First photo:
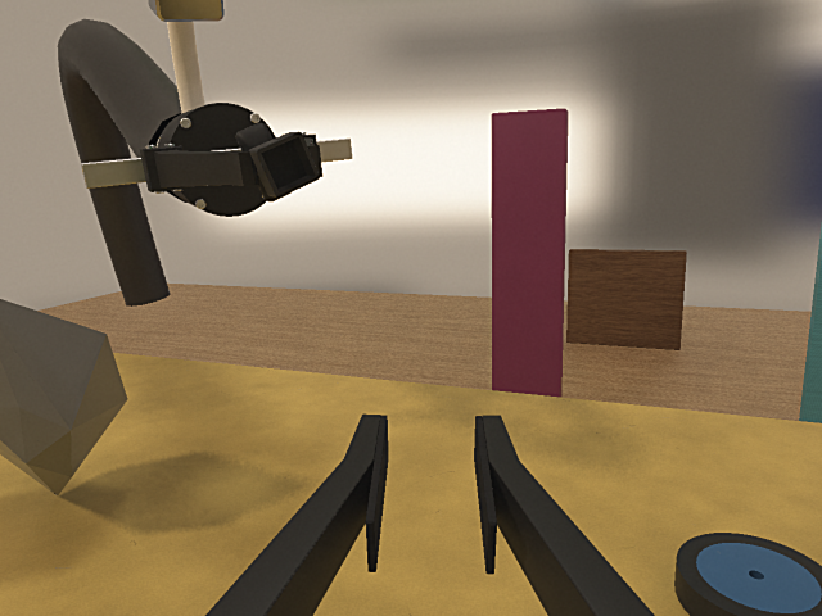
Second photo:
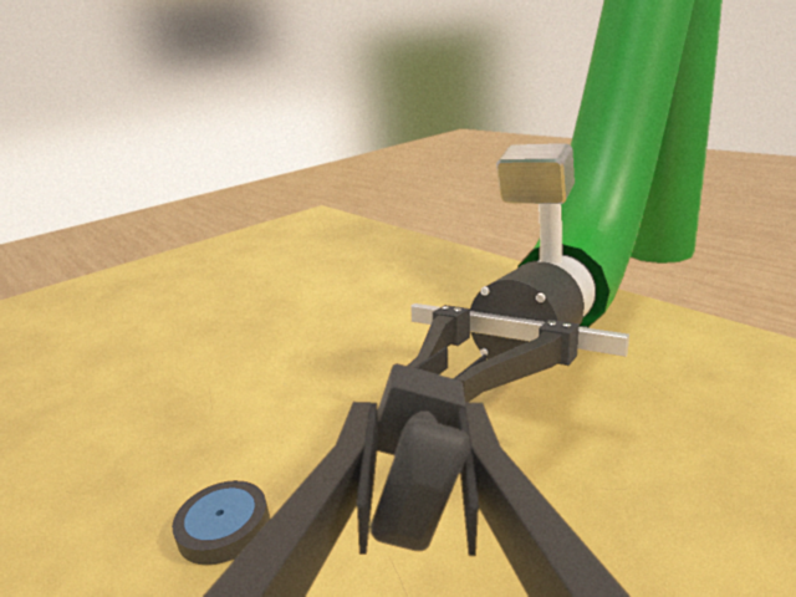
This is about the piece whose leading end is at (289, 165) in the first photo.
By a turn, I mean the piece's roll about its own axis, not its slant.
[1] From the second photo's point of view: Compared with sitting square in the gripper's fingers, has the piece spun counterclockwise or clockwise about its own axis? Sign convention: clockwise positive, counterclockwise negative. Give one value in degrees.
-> 17
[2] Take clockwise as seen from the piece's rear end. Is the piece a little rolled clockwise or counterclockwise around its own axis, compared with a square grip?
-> Clockwise
